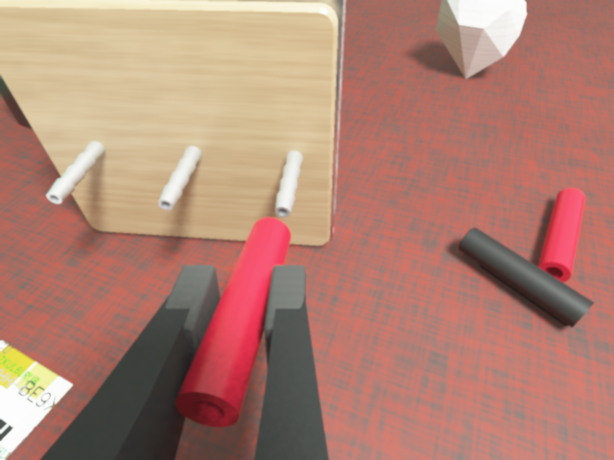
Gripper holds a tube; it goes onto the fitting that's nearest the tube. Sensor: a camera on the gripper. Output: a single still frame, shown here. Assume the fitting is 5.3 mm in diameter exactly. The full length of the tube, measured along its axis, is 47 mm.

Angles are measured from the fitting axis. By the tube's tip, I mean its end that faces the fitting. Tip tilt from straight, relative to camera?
9° away from the camera.
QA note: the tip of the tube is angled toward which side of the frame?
Right
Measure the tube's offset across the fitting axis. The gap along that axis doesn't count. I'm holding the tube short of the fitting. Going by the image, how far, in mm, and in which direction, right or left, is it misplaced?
1.6 mm, left
